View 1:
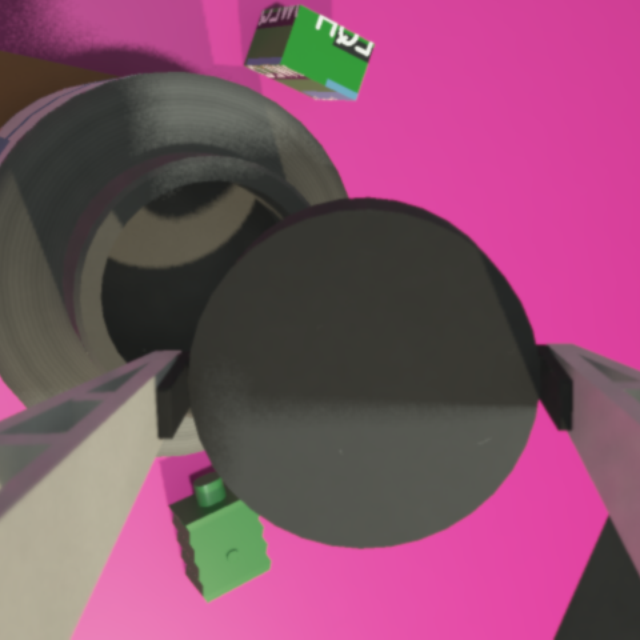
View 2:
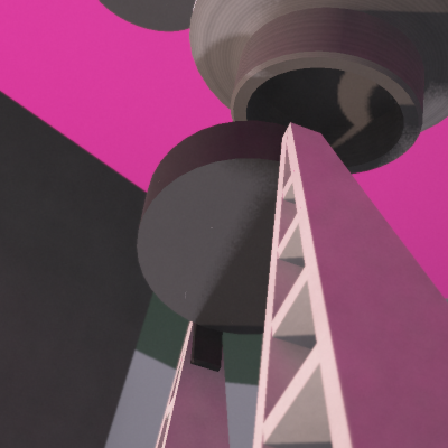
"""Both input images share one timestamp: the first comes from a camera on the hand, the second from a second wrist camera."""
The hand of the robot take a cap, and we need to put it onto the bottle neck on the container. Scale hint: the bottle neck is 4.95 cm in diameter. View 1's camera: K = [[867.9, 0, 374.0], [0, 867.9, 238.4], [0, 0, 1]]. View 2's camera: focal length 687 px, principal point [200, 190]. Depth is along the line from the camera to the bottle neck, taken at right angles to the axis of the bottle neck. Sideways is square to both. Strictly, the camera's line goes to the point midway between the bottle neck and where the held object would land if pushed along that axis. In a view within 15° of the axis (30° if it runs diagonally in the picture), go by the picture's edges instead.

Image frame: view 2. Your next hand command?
Swing the cap's rear end 7.4° to the left and 24.3° further from the camera, pivoting on its leading end. Move the cap 15.6 mm to the right and 17.2 mm nearer to the camera. Then guide it straight on.
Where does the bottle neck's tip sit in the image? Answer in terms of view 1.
[214, 289]
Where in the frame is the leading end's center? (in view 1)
[364, 351]
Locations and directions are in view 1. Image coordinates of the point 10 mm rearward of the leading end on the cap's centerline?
[364, 368]
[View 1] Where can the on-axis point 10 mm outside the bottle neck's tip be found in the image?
[229, 300]
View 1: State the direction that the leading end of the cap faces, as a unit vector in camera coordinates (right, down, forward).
[-0.02, -0.15, 0.99]
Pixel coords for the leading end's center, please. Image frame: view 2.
[247, 211]
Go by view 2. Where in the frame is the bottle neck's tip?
[323, 122]
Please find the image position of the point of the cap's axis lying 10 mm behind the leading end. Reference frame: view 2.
[247, 233]
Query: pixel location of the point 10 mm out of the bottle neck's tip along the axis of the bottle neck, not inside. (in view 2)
[318, 153]
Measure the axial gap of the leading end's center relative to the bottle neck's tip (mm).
20.1
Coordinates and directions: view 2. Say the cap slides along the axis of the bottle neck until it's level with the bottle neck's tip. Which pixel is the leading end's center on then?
[259, 151]
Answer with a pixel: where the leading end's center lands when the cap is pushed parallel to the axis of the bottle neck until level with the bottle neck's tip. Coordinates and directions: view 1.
[320, 326]
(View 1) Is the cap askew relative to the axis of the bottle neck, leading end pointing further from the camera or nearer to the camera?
Further
